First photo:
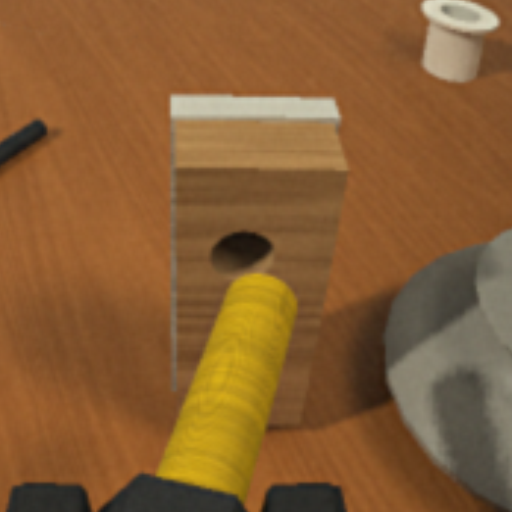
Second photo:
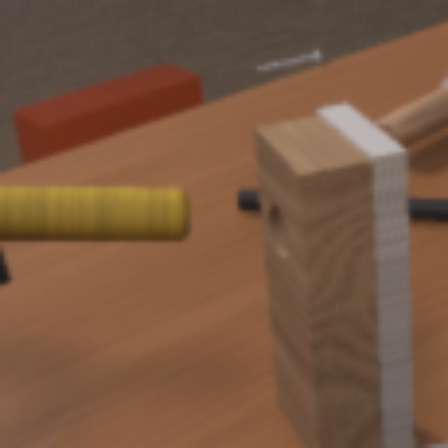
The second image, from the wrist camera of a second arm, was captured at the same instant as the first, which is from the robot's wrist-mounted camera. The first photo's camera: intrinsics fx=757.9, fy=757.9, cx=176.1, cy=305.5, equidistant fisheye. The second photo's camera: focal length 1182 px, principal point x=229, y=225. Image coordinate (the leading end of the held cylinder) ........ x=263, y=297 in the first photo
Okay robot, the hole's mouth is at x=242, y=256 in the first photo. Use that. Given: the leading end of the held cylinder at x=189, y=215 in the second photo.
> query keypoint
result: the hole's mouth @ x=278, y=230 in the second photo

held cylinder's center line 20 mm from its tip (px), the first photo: x=236, y=380
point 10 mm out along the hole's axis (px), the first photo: x=246, y=293
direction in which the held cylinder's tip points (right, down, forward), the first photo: [0.28, -0.61, 0.75]
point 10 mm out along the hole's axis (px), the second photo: x=236, y=240
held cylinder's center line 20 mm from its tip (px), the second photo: x=98, y=214
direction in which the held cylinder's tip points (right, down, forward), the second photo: [1.00, 0.01, 0.02]
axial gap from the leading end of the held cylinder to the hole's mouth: 20 mm
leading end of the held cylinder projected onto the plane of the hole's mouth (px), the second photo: x=278, y=196
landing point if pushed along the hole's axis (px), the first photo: x=254, y=219
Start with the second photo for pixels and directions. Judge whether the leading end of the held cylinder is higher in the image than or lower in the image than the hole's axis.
higher
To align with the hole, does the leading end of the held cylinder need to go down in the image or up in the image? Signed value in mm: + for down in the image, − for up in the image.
+8
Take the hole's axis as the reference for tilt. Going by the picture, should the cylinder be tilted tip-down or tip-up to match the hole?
tip-up
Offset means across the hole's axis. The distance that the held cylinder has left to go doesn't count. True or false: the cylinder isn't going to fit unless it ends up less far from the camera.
False
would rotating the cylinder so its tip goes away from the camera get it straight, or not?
yes
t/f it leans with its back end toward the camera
false
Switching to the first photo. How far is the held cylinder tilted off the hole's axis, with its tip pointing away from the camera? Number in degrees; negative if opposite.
+9
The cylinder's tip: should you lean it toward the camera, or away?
toward
